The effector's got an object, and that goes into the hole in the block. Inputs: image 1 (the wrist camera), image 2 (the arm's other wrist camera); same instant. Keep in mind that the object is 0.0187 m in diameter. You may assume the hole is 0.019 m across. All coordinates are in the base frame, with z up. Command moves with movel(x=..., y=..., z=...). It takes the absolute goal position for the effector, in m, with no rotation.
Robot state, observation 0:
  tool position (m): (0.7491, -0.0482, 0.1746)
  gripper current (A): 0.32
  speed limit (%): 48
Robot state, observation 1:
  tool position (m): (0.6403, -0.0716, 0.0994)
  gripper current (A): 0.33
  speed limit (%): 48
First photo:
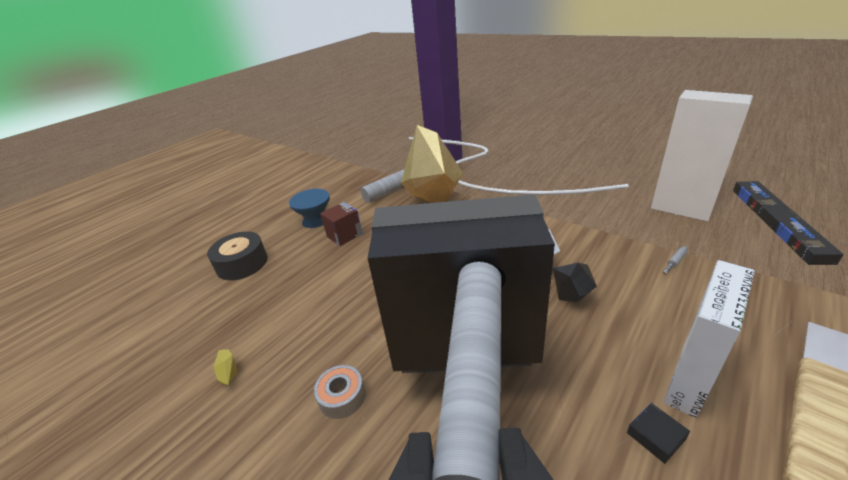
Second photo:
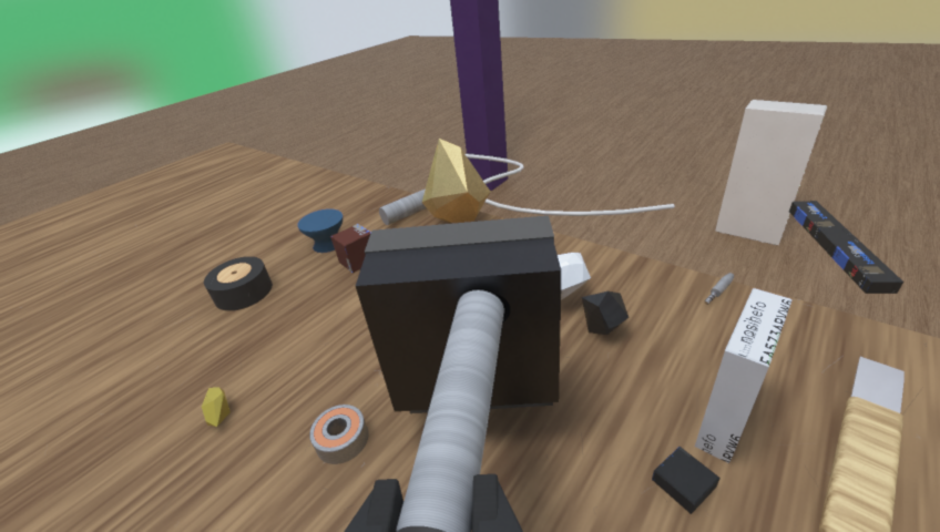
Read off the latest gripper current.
0.33 A

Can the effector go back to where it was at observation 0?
movel(x=0.7491, y=-0.0482, z=0.1746)
